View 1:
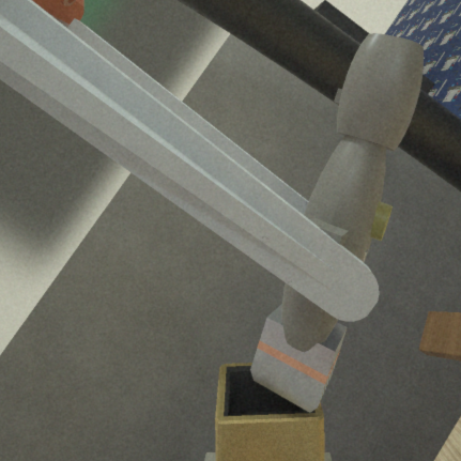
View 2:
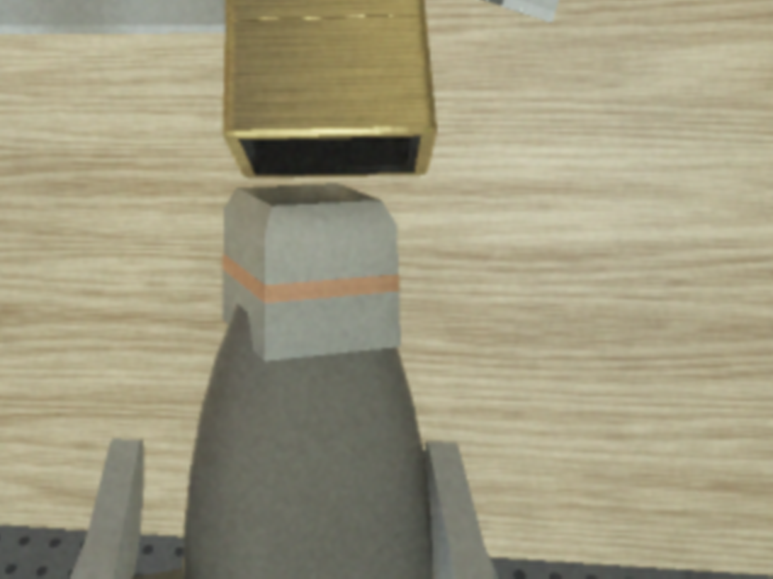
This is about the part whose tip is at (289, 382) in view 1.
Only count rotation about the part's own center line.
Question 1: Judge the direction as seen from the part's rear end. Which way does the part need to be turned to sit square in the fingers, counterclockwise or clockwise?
counterclockwise

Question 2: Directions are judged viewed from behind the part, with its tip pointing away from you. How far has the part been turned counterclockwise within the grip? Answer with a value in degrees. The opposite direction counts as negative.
-20

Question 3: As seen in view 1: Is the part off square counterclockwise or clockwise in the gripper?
clockwise

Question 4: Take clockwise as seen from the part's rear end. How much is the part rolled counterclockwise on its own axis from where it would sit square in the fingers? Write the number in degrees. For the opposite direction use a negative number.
-20
